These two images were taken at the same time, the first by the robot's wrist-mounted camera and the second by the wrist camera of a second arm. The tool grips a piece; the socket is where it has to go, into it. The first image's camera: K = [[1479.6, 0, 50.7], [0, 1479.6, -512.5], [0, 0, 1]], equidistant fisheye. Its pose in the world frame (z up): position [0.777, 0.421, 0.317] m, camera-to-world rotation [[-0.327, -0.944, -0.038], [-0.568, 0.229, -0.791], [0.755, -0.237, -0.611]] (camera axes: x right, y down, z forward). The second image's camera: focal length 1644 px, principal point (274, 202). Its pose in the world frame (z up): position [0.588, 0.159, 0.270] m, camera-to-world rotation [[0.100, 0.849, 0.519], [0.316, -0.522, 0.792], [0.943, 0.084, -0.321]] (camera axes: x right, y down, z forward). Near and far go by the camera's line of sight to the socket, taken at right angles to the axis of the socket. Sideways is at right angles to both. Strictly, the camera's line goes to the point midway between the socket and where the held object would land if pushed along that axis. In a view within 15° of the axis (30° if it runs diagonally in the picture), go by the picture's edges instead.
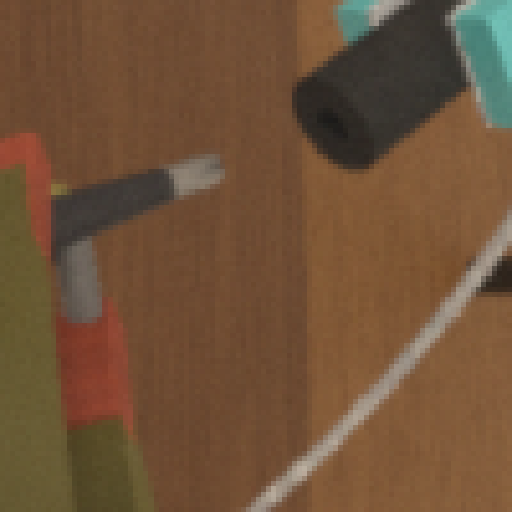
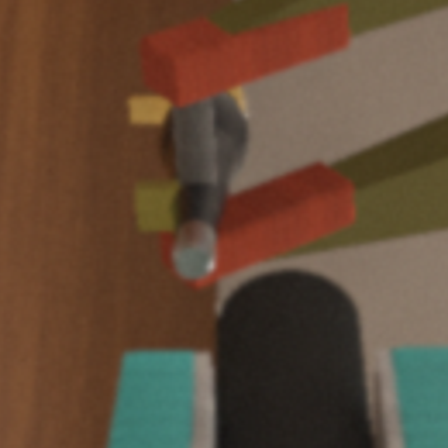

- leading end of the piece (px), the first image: (215, 166)
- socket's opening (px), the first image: (332, 125)
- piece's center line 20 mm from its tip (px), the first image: (81, 213)
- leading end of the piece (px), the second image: (193, 263)
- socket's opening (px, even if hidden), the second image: (288, 329)
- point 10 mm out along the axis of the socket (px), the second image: (285, 274)
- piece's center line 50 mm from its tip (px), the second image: (204, 141)
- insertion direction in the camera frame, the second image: [0.02, 0.52, -0.85]
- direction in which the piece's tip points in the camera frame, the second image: [0.02, 0.29, -0.96]
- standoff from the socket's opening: 12 mm
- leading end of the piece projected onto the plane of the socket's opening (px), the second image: (190, 330)
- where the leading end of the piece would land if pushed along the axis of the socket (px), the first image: (284, 117)

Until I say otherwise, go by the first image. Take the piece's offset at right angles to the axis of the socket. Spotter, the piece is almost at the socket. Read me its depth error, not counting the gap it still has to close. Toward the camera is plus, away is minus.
-9 mm

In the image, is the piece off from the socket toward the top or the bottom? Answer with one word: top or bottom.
top

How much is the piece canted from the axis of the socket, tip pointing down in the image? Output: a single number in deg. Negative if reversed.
13

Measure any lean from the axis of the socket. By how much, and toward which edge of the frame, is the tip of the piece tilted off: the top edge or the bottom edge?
13° toward the bottom edge
